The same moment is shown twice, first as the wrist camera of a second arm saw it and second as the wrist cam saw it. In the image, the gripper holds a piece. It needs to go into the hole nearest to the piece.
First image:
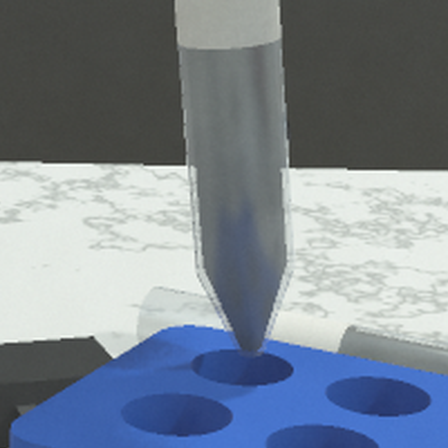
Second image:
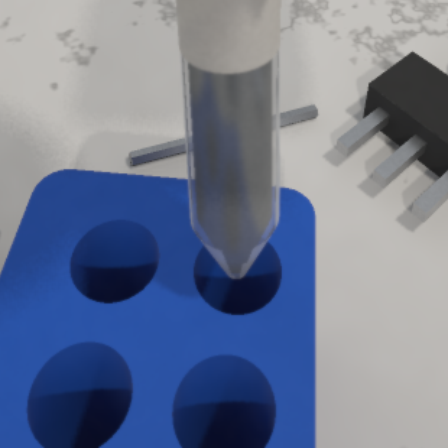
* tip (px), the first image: (251, 352)
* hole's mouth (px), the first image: (242, 367)
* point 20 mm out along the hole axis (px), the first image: (250, 229)
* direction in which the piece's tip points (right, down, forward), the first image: [0.06, 0.96, 0.26]
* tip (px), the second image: (236, 269)
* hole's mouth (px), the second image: (237, 270)
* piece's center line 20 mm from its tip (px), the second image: (233, 175)
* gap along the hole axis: 2.4 mm
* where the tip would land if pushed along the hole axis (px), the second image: (236, 278)
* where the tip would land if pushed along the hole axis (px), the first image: (250, 369)
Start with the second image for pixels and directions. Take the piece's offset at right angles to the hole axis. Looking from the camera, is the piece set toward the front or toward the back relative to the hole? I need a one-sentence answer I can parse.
It is set toward the front.
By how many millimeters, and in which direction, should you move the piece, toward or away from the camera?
1.3 mm away from the camera
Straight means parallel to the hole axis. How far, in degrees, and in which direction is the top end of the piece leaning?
3° to the left
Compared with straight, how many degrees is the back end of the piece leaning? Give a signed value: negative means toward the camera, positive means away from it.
+7°
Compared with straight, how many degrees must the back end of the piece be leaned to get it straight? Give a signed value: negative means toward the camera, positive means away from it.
-7°
